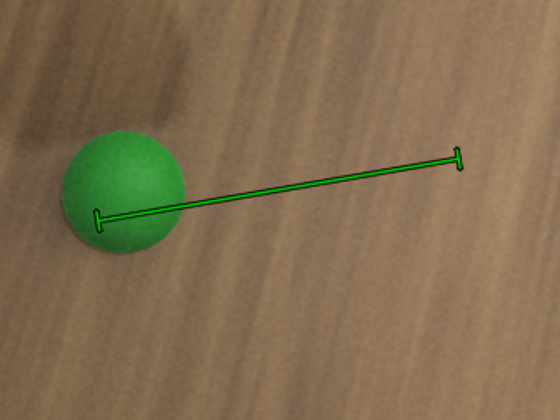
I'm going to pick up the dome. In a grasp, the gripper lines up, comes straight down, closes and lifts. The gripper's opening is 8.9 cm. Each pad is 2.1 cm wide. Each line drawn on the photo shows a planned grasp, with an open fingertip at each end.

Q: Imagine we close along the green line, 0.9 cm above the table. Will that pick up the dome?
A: No
